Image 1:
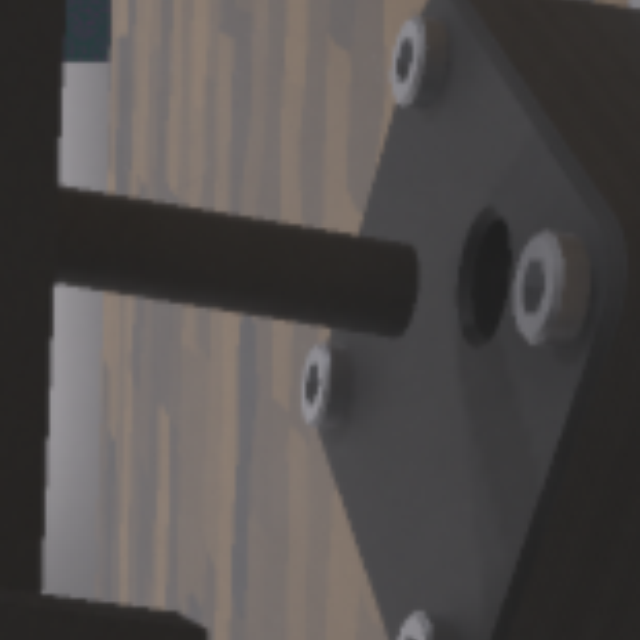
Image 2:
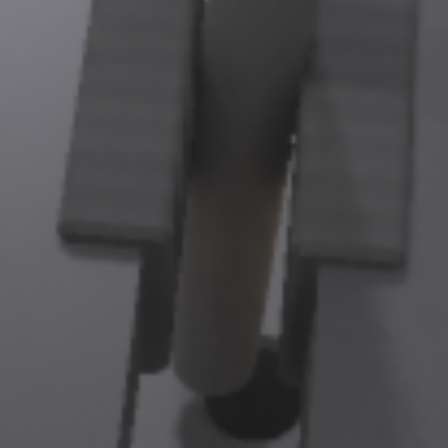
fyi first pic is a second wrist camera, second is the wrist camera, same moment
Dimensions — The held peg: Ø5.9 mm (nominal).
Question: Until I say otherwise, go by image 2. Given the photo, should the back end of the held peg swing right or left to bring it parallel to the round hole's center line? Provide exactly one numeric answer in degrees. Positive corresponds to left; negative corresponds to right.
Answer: 1.7
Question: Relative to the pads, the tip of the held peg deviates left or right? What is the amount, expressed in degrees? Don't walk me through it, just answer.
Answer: left, 1.7 degrees
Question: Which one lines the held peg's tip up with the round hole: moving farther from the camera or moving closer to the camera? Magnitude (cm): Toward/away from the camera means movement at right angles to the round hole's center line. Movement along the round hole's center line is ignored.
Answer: closer, 0.02 cm
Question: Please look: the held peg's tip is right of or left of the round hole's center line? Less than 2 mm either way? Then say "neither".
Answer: left
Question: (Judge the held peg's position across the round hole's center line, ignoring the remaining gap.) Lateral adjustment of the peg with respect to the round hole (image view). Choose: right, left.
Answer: Right
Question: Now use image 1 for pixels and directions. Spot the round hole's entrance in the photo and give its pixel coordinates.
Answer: (483, 276)
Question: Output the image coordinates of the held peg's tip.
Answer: (401, 290)
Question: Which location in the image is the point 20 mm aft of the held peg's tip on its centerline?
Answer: (88, 239)
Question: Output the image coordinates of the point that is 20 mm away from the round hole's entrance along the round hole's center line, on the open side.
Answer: (164, 232)
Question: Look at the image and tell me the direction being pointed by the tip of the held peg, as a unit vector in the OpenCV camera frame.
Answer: [0.98, 0.17, 0.12]
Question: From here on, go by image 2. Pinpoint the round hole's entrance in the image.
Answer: (255, 389)
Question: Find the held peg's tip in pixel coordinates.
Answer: (213, 356)
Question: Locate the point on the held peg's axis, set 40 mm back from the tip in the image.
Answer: (258, 21)
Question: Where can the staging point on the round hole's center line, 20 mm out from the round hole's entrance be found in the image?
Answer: (270, 250)
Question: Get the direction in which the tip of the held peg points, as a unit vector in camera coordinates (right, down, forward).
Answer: [-0.09, 0.60, 0.79]
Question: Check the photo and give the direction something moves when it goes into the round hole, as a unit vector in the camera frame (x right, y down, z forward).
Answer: [-0.06, 0.60, 0.80]
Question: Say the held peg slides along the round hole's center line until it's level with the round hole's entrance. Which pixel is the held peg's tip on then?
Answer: (211, 382)
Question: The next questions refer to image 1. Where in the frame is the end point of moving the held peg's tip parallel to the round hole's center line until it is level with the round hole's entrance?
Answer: (464, 299)
